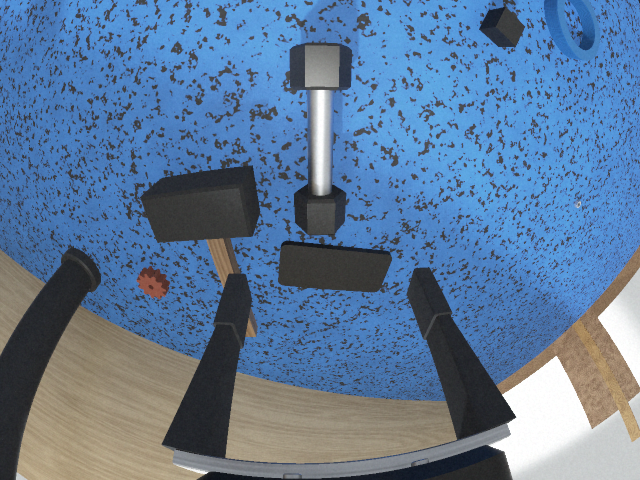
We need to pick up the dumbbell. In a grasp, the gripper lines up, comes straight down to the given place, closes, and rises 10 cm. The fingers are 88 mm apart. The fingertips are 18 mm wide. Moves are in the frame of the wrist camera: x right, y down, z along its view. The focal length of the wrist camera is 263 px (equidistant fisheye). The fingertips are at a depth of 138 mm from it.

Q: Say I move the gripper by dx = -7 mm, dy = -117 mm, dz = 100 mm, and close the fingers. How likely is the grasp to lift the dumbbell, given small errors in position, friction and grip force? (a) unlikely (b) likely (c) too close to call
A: b

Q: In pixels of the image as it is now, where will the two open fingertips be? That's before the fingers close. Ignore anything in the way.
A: [273, 143] and [364, 142]

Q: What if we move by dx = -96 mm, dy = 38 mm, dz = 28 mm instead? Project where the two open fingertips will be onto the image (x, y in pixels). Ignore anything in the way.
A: [145, 323] and [251, 330]

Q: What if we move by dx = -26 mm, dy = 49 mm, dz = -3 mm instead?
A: [211, 366] and [362, 366]

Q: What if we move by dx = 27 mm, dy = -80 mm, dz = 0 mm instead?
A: [300, 139] and [447, 145]

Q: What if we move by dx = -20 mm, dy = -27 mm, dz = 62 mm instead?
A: [245, 238] and [358, 235]
